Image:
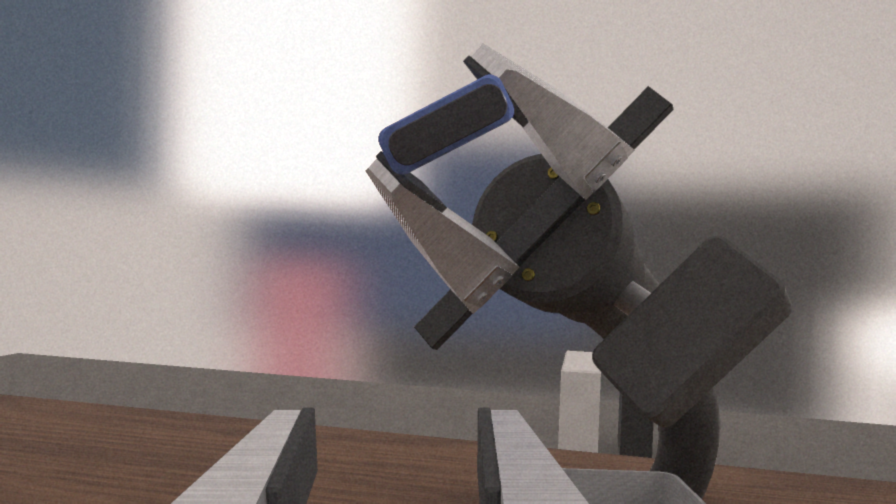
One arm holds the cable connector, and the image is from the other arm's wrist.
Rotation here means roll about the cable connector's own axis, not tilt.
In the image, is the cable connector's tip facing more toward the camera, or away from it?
Toward

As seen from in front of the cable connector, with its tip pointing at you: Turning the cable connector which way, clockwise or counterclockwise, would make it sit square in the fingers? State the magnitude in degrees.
Counterclockwise, 20°
